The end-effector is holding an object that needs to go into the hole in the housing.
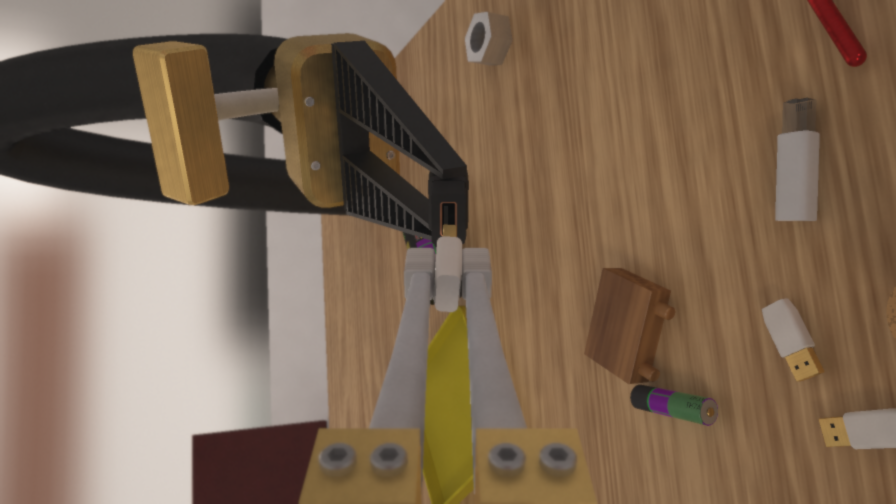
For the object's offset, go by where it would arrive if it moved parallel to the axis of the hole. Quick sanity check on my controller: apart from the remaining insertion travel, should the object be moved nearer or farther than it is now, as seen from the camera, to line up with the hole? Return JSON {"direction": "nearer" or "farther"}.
{"direction": "nearer"}
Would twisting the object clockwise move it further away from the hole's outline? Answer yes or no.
Yes
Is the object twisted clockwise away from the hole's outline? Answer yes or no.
Yes
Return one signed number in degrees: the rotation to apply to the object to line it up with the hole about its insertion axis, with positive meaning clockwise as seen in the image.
-3.9
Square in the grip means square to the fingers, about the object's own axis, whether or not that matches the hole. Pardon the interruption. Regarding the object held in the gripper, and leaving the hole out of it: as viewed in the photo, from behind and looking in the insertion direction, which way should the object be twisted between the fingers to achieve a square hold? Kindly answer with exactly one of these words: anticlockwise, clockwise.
anticlockwise
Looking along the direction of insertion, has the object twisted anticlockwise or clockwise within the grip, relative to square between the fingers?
clockwise
